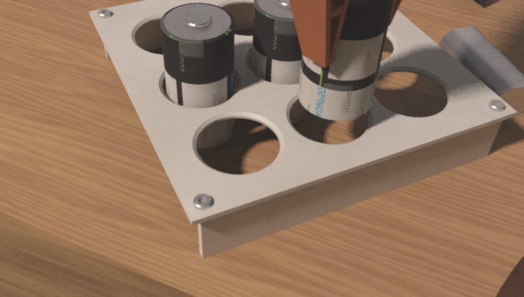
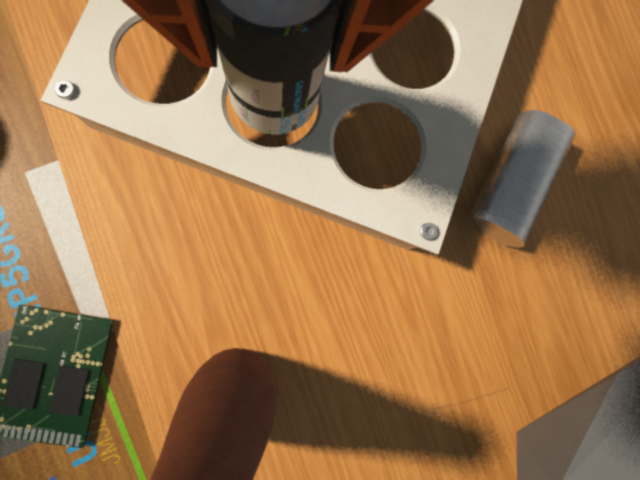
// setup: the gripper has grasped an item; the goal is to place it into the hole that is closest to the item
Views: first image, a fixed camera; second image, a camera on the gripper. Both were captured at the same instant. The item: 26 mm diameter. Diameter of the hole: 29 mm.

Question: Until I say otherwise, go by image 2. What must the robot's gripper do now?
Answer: It's lined up and straight, so slide it straight in.
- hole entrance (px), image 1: (329, 114)
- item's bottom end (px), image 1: (334, 97)
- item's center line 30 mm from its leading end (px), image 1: (346, 23)
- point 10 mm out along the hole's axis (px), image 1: (332, 93)
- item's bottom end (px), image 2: (274, 91)
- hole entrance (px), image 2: (272, 101)
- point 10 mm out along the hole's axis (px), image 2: (272, 86)
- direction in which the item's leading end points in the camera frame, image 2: [-0.11, 0.10, 0.99]
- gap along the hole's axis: 8.3 mm
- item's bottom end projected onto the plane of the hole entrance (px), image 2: (274, 103)
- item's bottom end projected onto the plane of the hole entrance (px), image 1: (331, 114)
